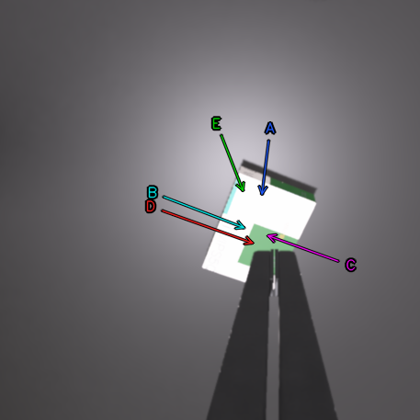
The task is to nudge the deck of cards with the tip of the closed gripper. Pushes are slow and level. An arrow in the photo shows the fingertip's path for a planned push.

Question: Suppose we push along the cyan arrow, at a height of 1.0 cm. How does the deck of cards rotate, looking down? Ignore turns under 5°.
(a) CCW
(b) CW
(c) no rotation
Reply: c
